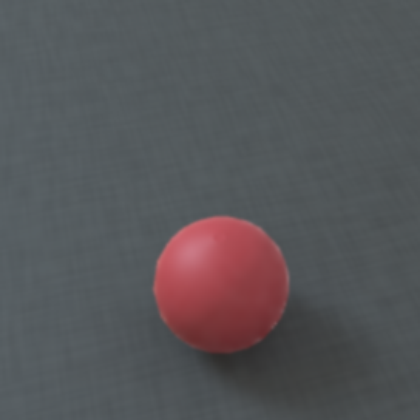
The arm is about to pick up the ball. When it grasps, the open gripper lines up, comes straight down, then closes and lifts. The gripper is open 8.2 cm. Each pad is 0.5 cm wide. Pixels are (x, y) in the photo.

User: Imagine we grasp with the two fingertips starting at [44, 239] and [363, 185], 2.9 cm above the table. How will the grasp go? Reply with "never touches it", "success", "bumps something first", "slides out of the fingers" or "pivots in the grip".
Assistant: never touches it
